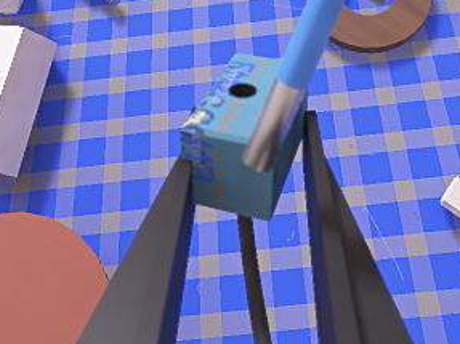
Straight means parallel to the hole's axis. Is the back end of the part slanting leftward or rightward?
It slants rightward.

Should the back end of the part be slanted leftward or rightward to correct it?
It should be slanted leftward.

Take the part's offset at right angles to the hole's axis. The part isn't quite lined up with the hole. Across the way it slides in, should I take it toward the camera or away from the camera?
away

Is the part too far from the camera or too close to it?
Too close to the camera, by 23 mm.

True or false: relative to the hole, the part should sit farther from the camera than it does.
True

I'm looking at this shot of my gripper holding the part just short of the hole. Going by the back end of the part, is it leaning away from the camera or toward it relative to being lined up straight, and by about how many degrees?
Away from the camera, 16.3°

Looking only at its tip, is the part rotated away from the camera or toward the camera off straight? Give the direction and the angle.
Toward the camera, 16.3°

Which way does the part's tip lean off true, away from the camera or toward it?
Toward

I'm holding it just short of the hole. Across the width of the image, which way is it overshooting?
To the right.

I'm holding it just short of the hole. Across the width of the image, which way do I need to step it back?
To the left.

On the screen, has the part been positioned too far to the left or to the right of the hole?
It has been positioned too far to the right.
